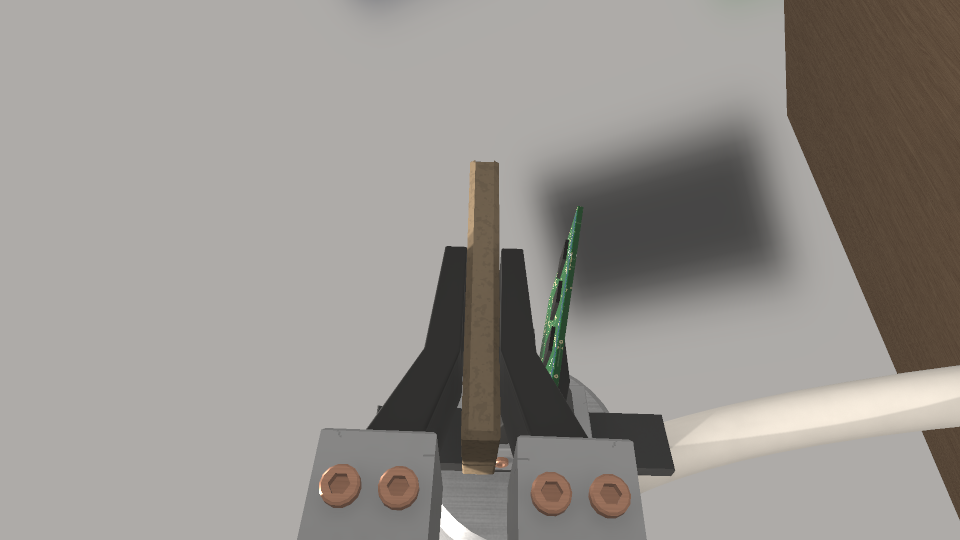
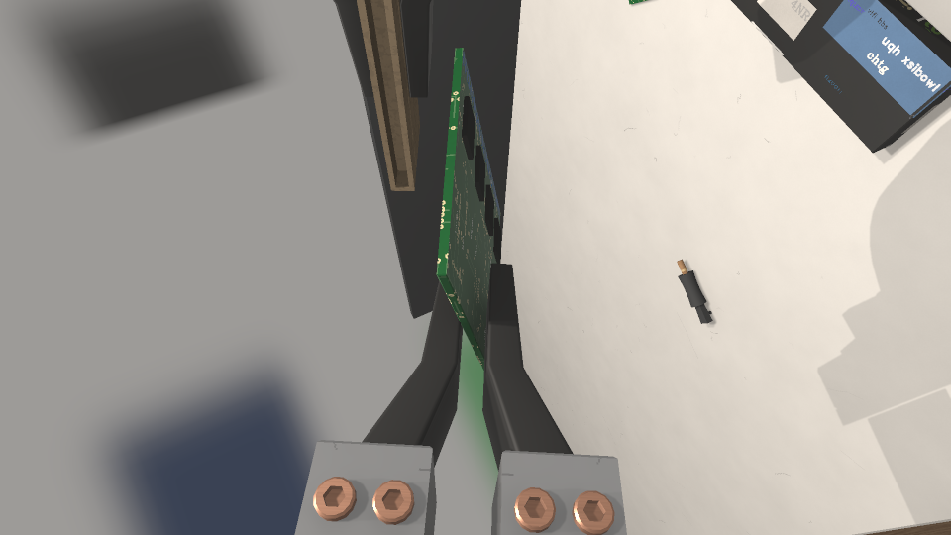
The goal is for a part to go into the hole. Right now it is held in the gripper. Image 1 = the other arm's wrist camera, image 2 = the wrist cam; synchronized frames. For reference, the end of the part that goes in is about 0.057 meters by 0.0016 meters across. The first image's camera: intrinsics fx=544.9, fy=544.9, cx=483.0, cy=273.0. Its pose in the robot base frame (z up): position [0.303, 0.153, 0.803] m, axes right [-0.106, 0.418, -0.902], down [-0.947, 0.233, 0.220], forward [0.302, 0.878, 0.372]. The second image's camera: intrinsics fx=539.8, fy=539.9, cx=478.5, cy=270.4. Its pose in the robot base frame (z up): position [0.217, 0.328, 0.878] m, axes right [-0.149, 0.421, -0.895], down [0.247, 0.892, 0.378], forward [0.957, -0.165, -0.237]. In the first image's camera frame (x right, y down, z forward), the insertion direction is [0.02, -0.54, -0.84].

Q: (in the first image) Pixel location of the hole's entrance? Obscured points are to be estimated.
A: x=480, y=335
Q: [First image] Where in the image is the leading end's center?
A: x=567, y=294
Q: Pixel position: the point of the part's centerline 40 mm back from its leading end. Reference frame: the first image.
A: x=544, y=359
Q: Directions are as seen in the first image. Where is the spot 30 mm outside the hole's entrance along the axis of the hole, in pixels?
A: x=478, y=382
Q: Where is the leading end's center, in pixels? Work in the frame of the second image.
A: x=482, y=144
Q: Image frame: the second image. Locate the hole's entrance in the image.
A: x=390, y=106
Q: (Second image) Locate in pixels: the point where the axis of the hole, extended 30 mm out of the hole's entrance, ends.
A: x=376, y=215
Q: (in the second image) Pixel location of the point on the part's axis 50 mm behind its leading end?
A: x=474, y=335
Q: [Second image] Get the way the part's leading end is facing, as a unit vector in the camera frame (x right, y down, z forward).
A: [0.03, -0.88, 0.48]
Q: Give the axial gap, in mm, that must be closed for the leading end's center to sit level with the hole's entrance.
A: 0 mm
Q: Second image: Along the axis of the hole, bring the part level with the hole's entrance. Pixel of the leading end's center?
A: x=482, y=144
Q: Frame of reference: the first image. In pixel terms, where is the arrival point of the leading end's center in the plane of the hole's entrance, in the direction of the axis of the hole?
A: x=568, y=294
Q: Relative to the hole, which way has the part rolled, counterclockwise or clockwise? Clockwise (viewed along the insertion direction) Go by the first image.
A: Counterclockwise
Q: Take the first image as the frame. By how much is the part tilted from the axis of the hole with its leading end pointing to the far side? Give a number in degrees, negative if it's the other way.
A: 0
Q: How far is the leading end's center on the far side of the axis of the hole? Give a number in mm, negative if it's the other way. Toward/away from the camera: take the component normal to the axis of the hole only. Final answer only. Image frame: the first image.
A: 15
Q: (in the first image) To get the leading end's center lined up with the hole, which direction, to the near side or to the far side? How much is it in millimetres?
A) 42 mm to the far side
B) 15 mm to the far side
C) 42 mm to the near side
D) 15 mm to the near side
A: D
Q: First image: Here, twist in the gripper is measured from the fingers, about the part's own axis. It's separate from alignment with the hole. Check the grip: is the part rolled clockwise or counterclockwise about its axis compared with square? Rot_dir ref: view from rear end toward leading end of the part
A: Counterclockwise
